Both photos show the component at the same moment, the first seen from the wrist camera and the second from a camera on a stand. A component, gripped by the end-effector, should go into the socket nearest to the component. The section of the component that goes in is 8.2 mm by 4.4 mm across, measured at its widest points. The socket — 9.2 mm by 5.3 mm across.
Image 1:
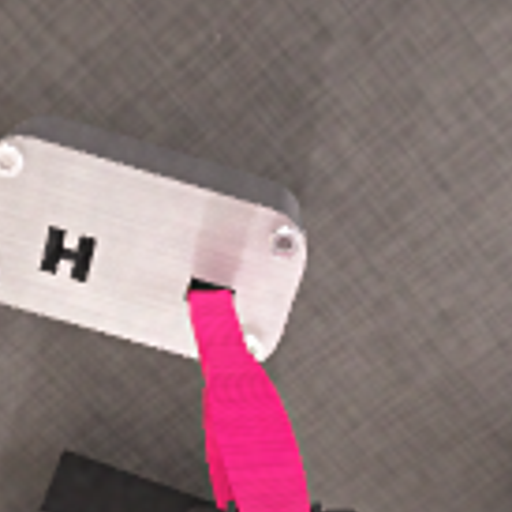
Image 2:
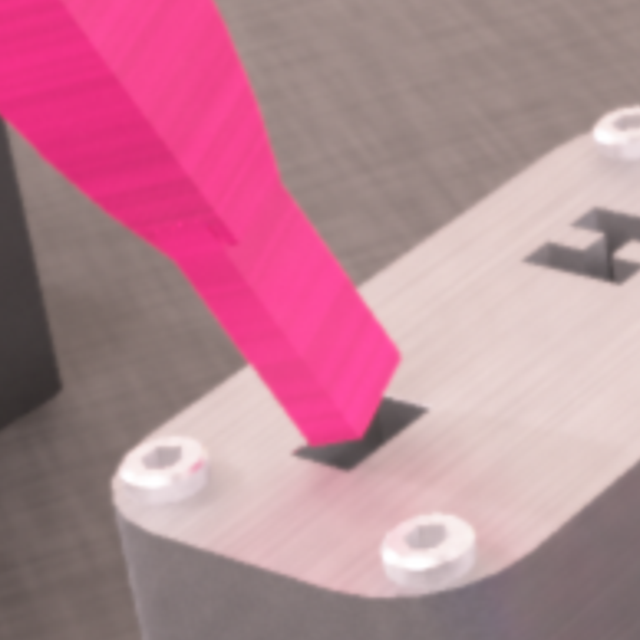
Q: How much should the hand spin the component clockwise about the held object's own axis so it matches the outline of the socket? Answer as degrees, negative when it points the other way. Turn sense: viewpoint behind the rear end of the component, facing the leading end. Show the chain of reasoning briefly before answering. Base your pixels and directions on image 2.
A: Across its leading end, its midline runs from [334, 406] to [381, 398]
Matched to the socket, that would run from [337, 401] to [378, 403]
So it's rolled about 13° anticlockwise
=> 13
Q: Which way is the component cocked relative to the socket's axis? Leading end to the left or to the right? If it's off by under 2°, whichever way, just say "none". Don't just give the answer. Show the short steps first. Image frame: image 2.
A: Leading end at [358, 402]
30 mm back along its center line: [130, 84]
If it were straight, that would be at [289, 17]
The difference has a component of 167.9 px to the left
At about 15.16 px/mm, that's 167.9 / 15.16 = 11.1 mm
Its rear end leans asin(11.1 / 30) = 22° that way, so its leading end points to the right
=> right
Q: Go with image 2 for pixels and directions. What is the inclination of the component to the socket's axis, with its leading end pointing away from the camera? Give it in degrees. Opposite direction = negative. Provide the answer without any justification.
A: 3
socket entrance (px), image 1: [209, 295]
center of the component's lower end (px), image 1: [208, 299]
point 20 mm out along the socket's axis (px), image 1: [203, 334]
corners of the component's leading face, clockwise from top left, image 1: [189, 292], [228, 290], [226, 306], [188, 308]
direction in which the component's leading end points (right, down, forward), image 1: [-0.18, -0.64, 0.74]
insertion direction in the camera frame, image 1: [0.04, -0.39, 0.92]
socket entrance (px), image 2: [362, 430]
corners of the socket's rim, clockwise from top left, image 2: [291, 454], [374, 391], [431, 407], [348, 470]
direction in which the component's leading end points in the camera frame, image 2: [0.46, 0.77, 0.44]
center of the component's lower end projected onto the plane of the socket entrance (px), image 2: [363, 430]
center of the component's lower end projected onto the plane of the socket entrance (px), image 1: [209, 295]
